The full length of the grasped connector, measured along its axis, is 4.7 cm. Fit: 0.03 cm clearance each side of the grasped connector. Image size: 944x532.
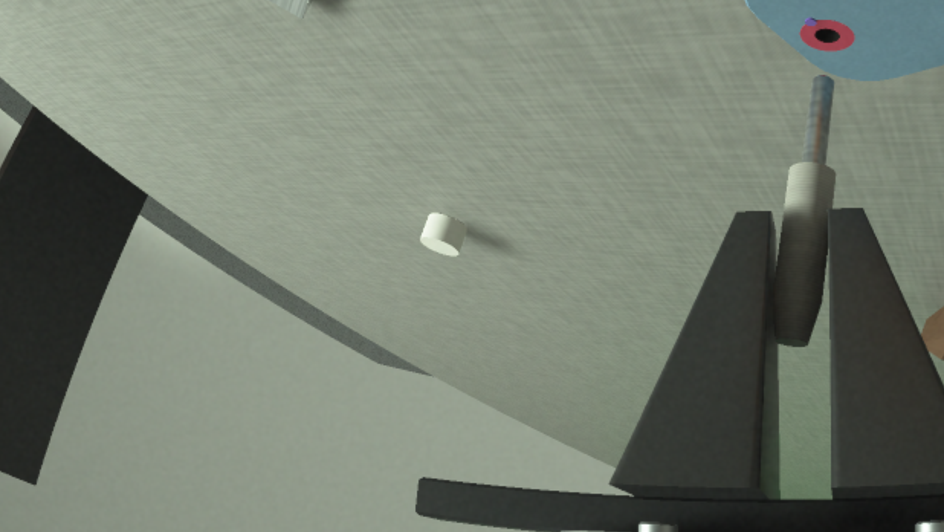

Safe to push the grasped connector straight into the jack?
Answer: Yes. It's lined up and straight, so slide it straight in.
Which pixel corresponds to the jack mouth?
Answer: (827, 35)
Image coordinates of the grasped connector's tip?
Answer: (823, 79)
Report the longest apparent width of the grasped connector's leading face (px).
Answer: 16 px
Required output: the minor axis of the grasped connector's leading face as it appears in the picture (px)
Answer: 8 px
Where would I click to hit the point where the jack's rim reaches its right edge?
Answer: (839, 37)
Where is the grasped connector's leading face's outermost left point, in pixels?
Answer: (815, 78)
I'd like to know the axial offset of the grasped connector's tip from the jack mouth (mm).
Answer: 9.2 mm
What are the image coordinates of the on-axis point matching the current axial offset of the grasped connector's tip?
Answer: (822, 79)
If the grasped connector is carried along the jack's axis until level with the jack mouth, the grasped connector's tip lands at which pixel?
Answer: (828, 35)
